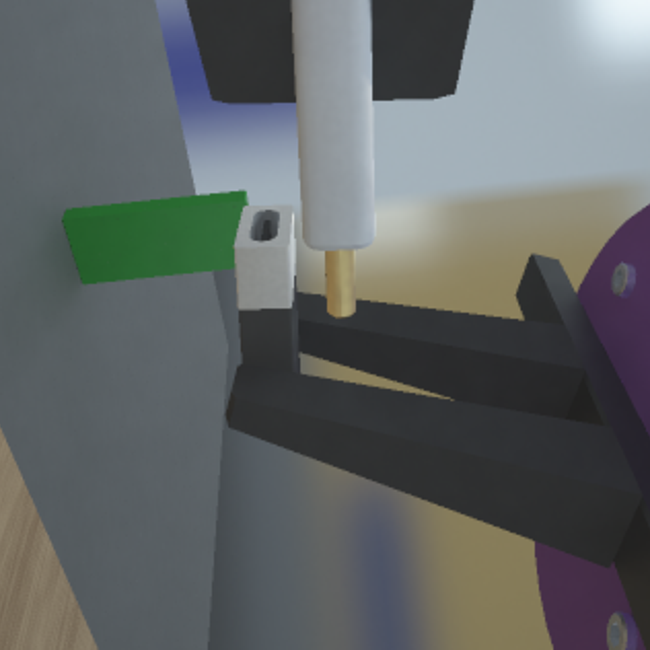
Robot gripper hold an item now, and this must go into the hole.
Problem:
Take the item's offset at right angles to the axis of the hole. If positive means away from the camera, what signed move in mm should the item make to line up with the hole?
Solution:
+27 mm

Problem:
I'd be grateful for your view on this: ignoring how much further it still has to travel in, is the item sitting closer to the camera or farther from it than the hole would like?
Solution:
closer

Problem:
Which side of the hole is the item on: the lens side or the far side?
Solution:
the lens side

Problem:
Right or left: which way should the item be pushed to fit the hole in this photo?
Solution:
It should be pushed to the left.

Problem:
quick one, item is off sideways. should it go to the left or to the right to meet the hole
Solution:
to the left
